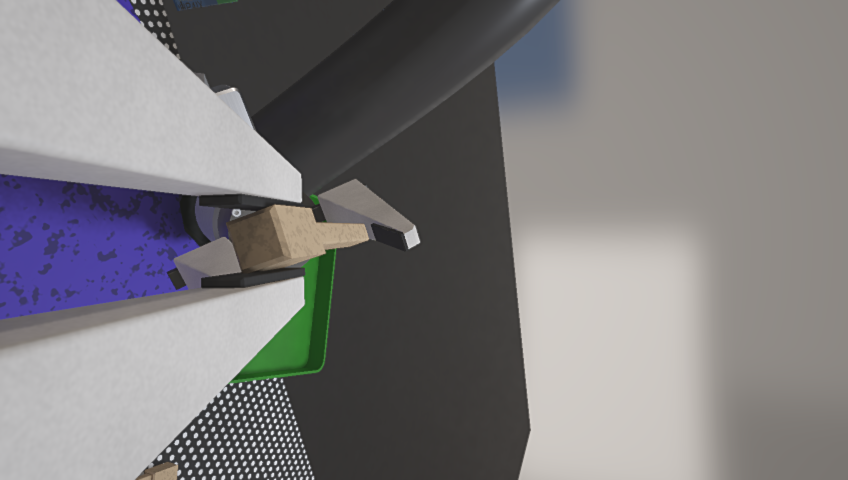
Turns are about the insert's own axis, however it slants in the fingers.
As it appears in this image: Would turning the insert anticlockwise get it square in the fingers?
No

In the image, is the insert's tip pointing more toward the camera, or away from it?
Away
